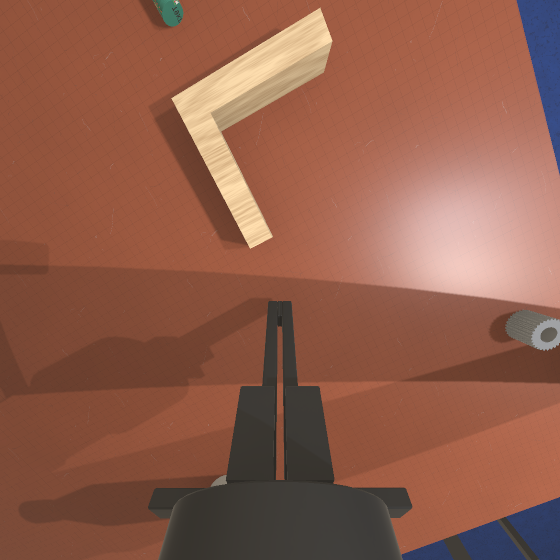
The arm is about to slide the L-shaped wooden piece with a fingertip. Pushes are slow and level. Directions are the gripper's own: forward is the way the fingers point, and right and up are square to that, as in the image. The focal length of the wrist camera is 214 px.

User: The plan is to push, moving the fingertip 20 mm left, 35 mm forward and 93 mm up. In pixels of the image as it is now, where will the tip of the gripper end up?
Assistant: (254, 188)

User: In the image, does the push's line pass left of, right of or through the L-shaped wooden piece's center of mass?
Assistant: Through it

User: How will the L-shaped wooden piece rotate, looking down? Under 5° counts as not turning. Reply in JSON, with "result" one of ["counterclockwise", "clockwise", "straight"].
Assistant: {"result": "straight"}
